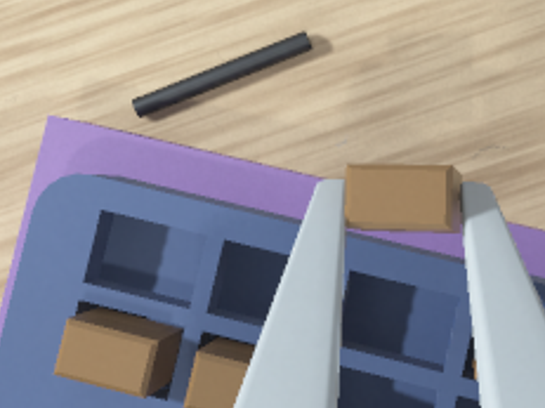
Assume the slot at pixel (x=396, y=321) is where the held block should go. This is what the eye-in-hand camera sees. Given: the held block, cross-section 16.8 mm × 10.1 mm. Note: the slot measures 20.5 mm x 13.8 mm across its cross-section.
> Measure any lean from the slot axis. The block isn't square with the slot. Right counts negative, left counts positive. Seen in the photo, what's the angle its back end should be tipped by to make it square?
-4.8°
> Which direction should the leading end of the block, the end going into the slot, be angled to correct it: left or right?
left
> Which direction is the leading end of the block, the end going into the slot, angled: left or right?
right
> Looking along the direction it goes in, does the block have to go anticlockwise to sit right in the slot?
No
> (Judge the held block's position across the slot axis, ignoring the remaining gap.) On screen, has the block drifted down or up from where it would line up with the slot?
Up
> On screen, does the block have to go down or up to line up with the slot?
Down
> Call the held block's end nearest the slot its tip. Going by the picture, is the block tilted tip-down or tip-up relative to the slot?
tip-down
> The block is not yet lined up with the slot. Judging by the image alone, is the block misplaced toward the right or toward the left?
Toward the right
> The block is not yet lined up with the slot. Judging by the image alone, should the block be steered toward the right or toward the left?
Toward the left
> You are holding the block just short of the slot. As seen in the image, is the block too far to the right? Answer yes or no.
Yes
